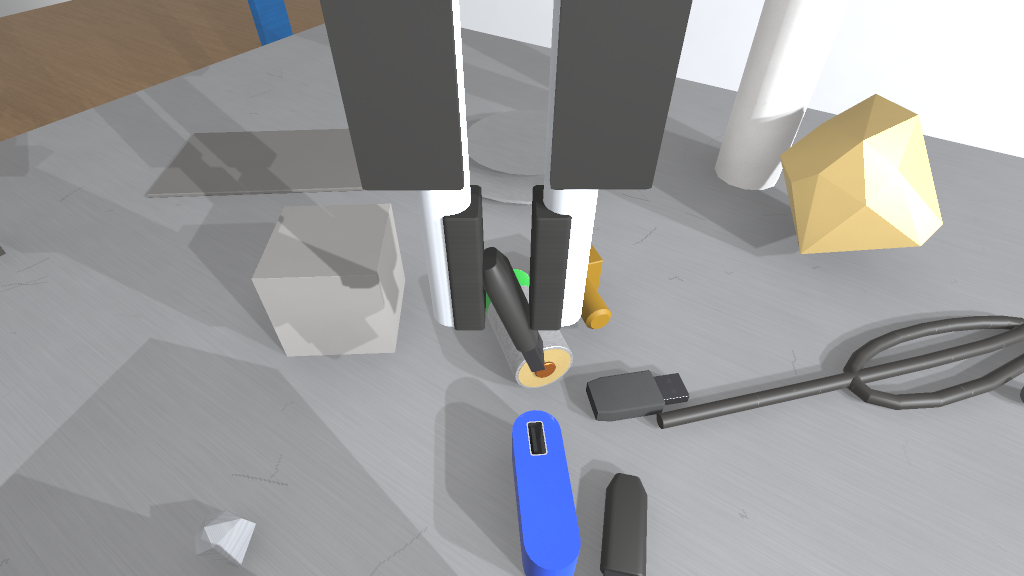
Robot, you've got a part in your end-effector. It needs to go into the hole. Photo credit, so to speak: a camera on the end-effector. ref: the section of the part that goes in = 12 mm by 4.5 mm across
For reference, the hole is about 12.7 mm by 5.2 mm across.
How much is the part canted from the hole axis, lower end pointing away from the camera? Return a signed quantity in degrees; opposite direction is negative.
3
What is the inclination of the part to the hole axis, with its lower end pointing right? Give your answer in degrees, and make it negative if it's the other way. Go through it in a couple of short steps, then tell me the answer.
Lower end at (537, 356)
30 mm back along its center line: (507, 296)
If it were straight, that would be at (541, 291)
The difference has a component of 33.1 px left
At about 3.42 px/mm, that's 33.1 / 3.42 = 9.7 mm
Its back end leans asin(9.7 / 30) = 19° that way, so its lower end points right
Answer: 19
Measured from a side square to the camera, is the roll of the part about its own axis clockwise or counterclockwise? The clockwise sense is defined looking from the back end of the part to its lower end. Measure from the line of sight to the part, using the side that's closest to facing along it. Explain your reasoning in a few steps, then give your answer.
Across its lower end, its midline runs from (531, 358) to (544, 355)
Square to the camera, that would run from (531, 359) to (543, 353)
So it's rolled about 18° clockwise
Answer: Clockwise
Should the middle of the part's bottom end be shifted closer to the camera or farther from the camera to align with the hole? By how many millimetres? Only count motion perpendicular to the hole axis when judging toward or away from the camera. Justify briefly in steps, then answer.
Lower end at (537, 356), hole at (536, 437)
Gap along the axis ≈ 32.2 mm
Pushed straight in, it lands at (534, 411)
Its miss has a component of 26.5 px farther from the camera
Scale that way ≈ 2.41 px/mm
Offset = 26.5 / 2.41 = 11.0 mm
Answer: Closer, 11.0 mm
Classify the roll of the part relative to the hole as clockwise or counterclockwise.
Clockwise
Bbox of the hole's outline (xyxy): [527, 421, 546, 454]
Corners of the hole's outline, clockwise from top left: (527, 422), (541, 421), (546, 453), (531, 454)
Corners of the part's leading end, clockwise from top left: (530, 344), (543, 341), (545, 370), (531, 372)
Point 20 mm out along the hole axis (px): (538, 406)
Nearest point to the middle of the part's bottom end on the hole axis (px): (540, 384)
